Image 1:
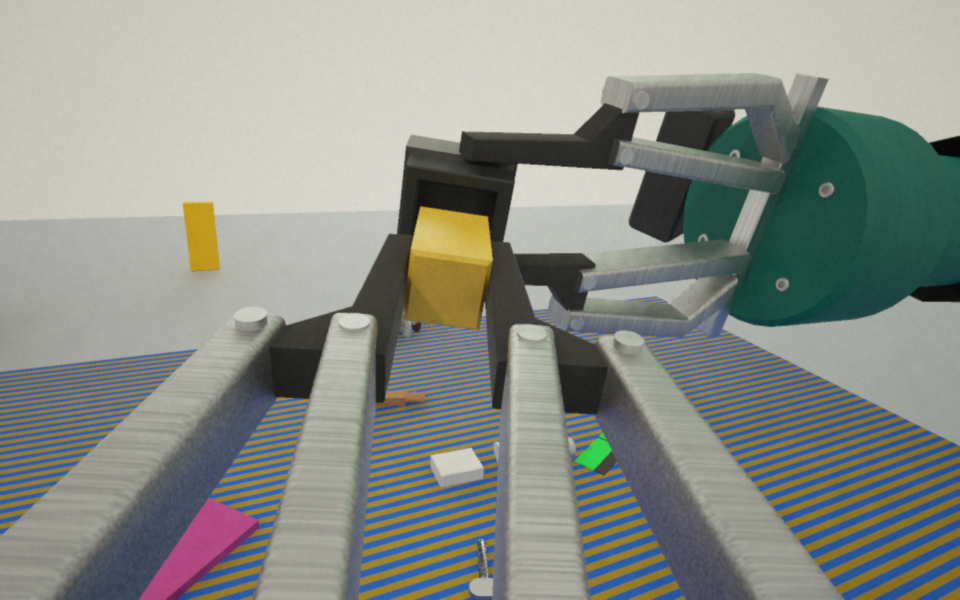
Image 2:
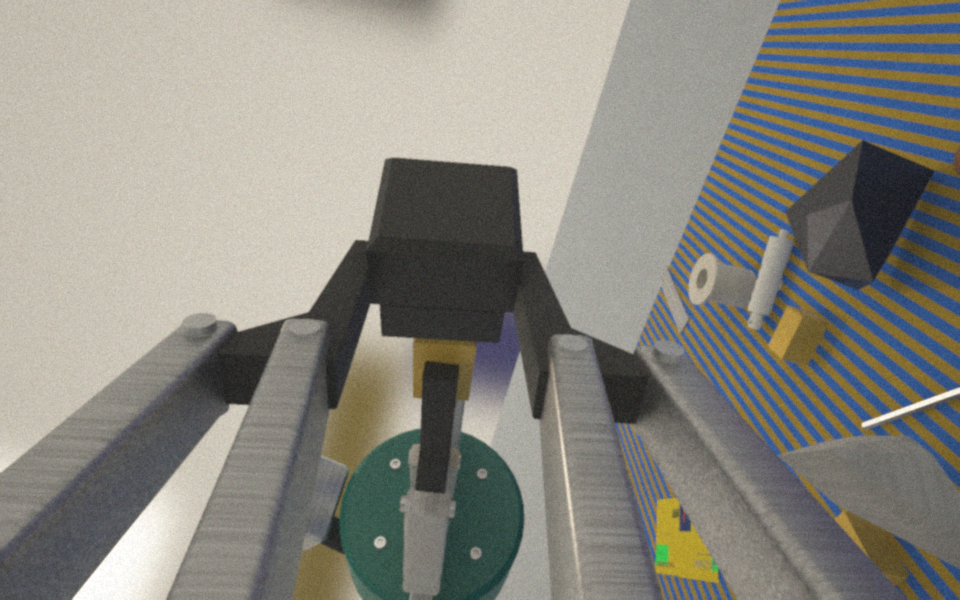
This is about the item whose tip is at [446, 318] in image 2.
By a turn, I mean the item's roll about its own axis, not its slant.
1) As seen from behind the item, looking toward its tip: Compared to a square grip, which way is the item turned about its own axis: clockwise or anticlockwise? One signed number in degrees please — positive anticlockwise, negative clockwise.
-4
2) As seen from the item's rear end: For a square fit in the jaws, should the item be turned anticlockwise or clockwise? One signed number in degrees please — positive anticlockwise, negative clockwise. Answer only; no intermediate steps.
4
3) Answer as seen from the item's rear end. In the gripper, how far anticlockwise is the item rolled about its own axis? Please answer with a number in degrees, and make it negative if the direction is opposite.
-4
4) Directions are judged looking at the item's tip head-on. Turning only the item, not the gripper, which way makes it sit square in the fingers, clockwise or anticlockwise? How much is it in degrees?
4 degrees clockwise
